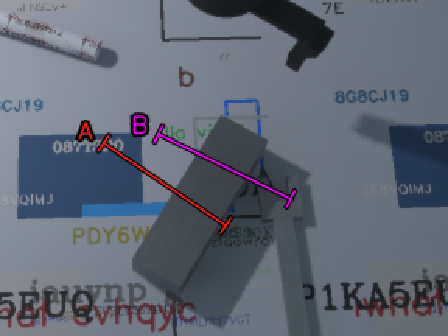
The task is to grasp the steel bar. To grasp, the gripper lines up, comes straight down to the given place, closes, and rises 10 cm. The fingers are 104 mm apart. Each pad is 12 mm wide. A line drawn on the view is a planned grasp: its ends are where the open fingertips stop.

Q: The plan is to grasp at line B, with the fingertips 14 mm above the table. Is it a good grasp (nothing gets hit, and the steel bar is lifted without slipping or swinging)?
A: No.
